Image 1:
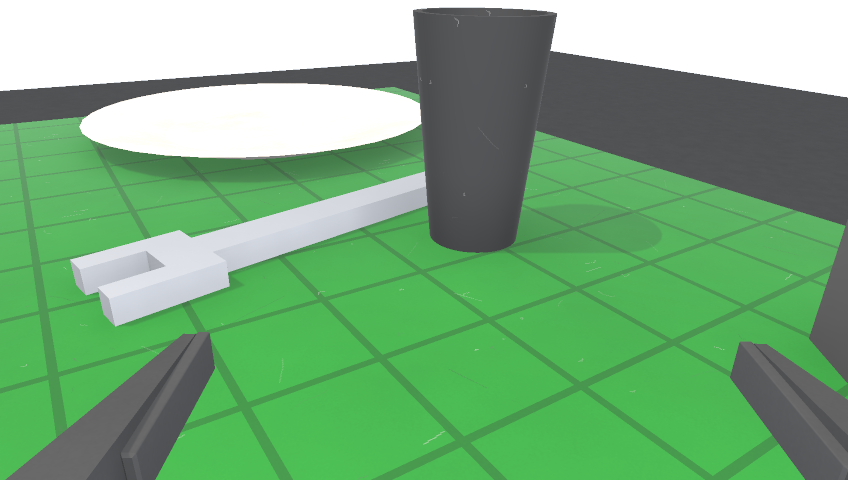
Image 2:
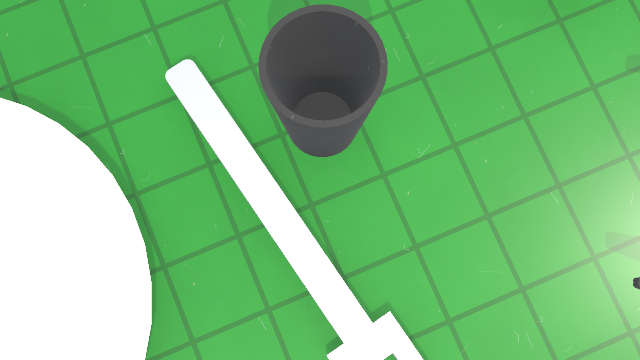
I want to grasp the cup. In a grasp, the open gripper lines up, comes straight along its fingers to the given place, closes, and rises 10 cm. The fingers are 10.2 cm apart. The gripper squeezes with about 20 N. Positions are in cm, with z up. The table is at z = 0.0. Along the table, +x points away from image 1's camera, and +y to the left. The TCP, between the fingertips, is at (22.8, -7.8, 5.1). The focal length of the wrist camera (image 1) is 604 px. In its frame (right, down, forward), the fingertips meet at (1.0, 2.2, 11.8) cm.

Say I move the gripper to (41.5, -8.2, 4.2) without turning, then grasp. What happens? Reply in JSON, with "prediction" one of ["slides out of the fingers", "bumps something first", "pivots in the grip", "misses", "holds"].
{"prediction": "holds"}

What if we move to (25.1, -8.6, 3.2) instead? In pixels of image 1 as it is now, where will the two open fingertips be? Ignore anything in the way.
(286, 362) and (704, 369)

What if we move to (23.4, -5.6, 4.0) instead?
(125, 374) and (605, 383)

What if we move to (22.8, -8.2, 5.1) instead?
(234, 350) and (754, 359)
